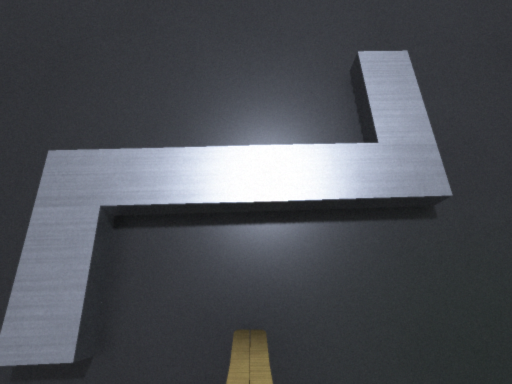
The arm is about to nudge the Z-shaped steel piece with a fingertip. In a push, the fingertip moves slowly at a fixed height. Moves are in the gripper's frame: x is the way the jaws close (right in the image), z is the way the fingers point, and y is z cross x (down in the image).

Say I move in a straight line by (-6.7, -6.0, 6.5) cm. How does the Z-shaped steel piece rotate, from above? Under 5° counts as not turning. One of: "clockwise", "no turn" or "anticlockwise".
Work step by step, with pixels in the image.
The push goes from (250, 333) to (95, 102).
In the image, it goes mostly up.
The center of mass is at (247, 179).
The push's line passes left of the center of mass.
Pushing up, left of the center of mass, turns it clockwise.
Answer: clockwise
